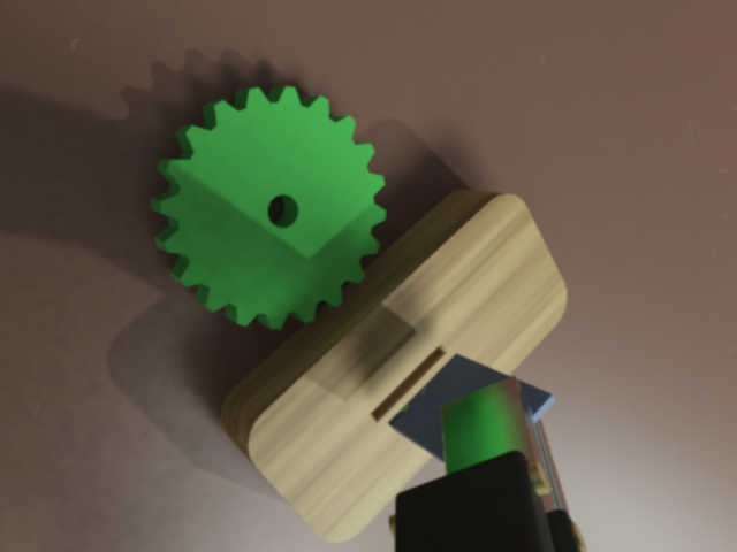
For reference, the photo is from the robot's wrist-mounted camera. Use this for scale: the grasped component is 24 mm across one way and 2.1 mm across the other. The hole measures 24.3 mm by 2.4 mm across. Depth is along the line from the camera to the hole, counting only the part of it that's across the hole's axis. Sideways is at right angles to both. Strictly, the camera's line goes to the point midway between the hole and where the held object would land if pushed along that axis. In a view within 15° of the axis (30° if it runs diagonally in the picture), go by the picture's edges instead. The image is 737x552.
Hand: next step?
It's lined up and straight, so slide it straight in.
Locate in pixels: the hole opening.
[409, 382]
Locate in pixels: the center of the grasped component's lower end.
[424, 389]
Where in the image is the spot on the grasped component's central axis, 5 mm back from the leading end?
[436, 396]
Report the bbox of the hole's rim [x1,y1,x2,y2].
[372, 345, 444, 420]
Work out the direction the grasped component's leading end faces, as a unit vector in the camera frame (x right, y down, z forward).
[-0.51, -0.17, 0.84]
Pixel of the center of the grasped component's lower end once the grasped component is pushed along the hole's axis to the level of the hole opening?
[409, 382]
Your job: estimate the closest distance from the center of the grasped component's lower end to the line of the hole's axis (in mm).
0.1
